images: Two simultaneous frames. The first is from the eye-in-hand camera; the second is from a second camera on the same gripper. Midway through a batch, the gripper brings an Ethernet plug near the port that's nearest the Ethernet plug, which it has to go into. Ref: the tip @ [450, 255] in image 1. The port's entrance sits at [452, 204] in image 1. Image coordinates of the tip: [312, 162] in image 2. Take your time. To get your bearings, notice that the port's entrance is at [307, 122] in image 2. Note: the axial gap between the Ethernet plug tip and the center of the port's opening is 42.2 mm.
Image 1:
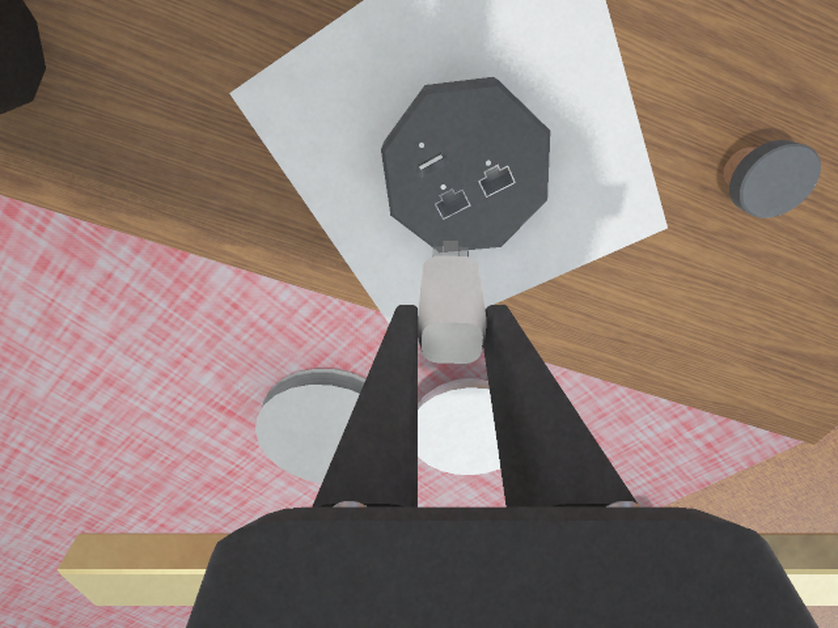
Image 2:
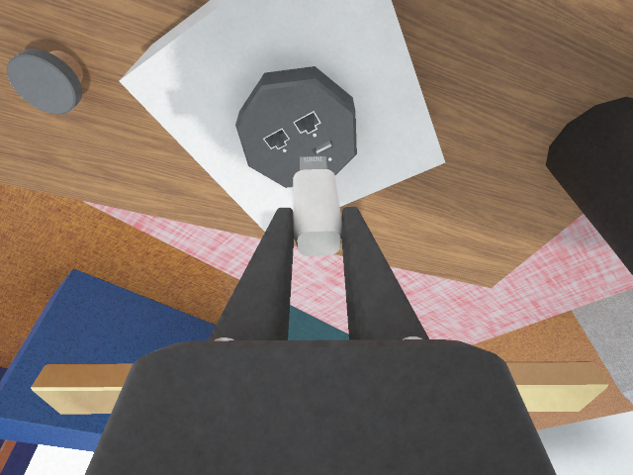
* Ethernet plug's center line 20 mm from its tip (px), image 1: [450, 284]
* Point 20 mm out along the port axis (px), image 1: [455, 222]
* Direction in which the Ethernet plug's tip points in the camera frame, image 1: [0.05, -0.54, 0.84]
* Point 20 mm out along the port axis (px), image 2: [307, 142]
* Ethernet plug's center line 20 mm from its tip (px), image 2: [314, 190]
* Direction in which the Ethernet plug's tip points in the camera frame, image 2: [-0.05, -0.72, 0.69]
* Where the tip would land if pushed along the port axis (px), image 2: [311, 116]
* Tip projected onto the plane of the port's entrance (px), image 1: [445, 212]
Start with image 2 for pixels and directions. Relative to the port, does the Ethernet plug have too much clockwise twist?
Yes.
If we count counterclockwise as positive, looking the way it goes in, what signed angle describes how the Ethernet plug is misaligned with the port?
-29°
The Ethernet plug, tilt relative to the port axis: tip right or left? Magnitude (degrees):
2 degrees left
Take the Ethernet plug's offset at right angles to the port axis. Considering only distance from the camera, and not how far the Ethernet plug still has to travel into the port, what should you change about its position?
Move it farther from the camera
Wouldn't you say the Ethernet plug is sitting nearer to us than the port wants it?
Yes
